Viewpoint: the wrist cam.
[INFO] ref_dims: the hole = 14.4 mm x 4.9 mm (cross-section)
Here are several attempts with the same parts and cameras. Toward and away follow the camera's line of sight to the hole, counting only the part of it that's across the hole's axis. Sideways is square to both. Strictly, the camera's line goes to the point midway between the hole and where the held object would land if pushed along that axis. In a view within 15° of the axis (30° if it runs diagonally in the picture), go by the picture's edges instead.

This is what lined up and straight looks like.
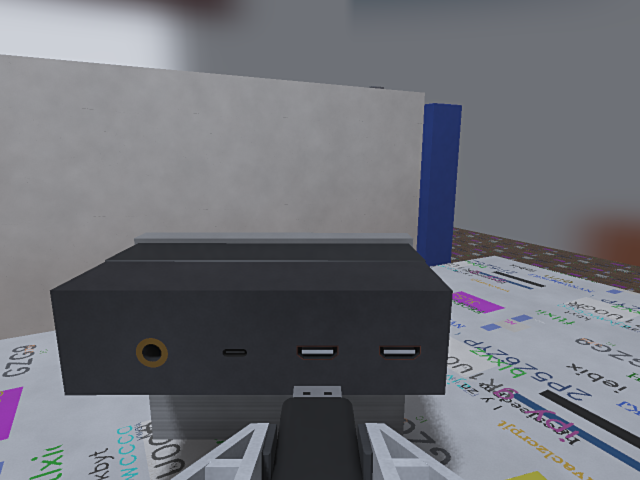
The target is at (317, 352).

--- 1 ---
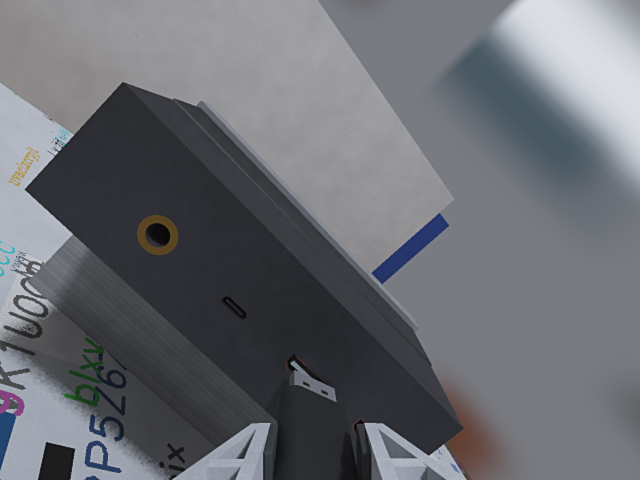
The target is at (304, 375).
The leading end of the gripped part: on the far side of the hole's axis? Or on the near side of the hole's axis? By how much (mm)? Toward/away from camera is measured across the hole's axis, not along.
Far side, 1.7 mm
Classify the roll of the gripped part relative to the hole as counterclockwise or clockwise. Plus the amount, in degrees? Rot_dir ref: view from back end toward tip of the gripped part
Counterclockwise, 15°
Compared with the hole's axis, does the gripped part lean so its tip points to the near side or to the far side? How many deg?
Near side, 7°
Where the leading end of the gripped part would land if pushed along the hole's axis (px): (310, 381)

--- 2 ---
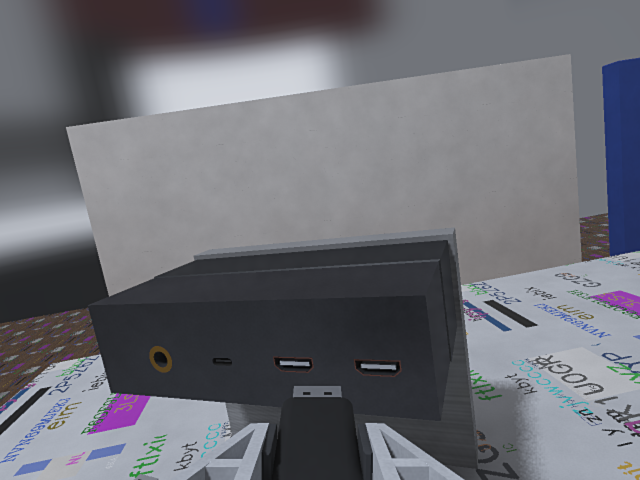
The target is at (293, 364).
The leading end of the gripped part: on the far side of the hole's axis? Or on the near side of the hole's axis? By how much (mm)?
Near side, 8.6 mm
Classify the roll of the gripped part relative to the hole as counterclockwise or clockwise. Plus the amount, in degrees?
Clockwise, 10°
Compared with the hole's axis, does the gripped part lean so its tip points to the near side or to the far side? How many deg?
Far side, 13°
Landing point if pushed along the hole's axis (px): (332, 369)

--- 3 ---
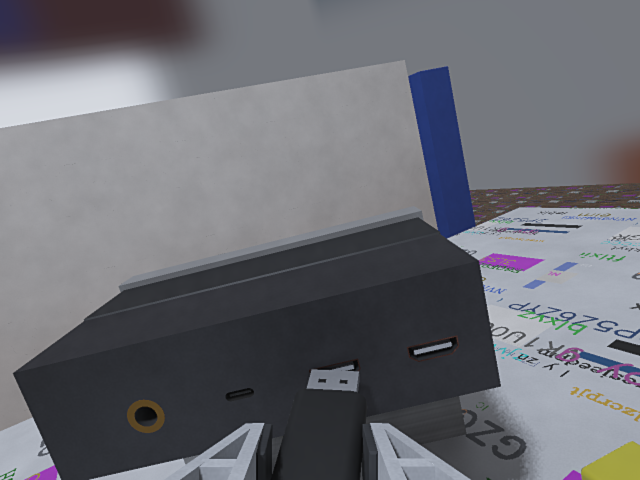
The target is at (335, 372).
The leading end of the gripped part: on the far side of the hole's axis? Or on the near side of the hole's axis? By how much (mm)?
0.0 mm
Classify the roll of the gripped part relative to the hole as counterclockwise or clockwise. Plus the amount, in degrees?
Clockwise, 8°
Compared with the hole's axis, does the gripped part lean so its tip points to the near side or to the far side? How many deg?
Near side, 16°
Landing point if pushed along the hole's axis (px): (335, 372)

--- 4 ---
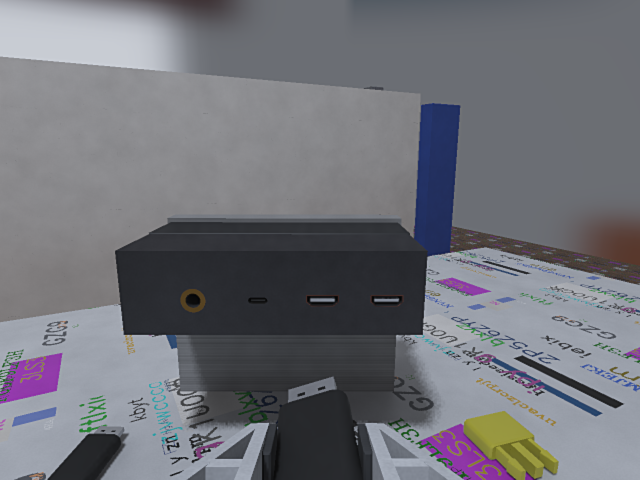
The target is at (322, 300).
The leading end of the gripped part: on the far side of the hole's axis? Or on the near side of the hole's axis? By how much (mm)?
Far side, 2.5 mm
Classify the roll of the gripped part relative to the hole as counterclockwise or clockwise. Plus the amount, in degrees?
Counterclockwise, 17°
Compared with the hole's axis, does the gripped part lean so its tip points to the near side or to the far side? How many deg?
Near side, 3°
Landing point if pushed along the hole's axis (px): (314, 305)

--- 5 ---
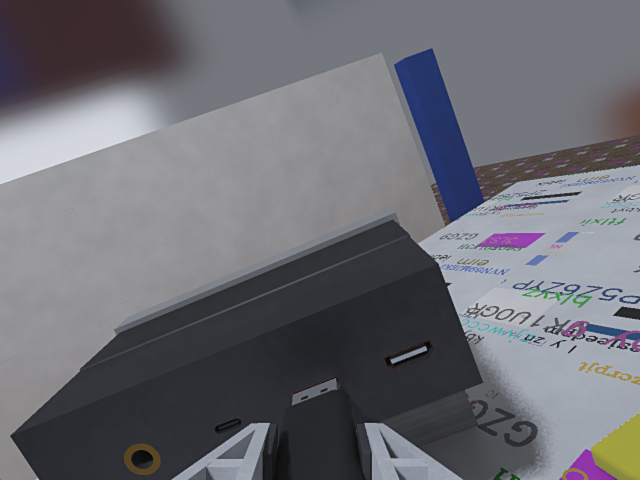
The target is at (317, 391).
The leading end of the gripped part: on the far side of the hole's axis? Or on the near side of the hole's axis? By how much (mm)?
Near side, 0.1 mm
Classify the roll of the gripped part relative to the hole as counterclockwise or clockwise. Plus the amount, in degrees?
0°
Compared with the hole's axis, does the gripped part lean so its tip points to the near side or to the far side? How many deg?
0°
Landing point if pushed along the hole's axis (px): (317, 391)

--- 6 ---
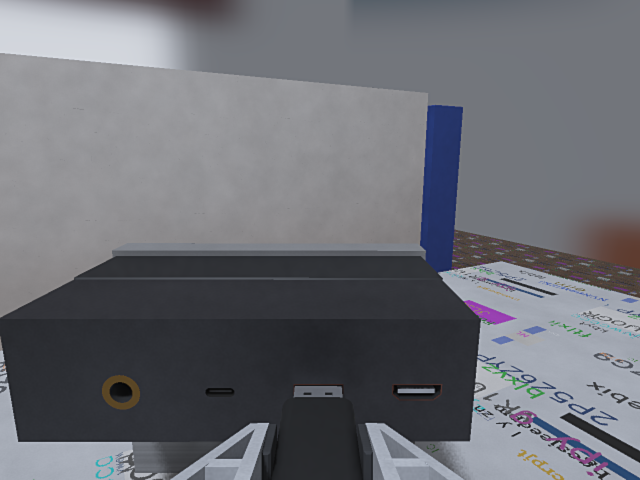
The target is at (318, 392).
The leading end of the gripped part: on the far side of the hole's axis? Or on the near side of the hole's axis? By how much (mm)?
Near side, 0.1 mm
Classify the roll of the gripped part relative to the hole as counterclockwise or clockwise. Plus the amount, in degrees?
0°
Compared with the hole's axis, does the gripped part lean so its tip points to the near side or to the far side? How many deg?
0°
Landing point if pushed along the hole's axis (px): (318, 392)

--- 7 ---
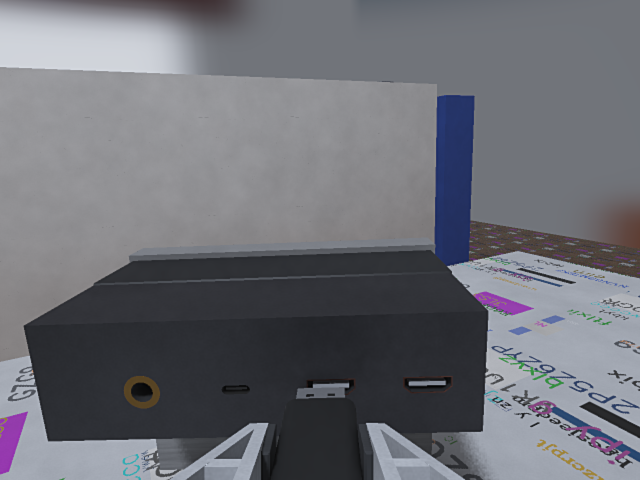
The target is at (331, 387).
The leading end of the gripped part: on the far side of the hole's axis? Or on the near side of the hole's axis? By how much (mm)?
Far side, 0.2 mm
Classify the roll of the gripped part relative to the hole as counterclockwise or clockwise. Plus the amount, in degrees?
Counterclockwise, 1°
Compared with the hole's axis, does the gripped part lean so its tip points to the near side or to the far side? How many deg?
Far side, 2°
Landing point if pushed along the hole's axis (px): (321, 387)
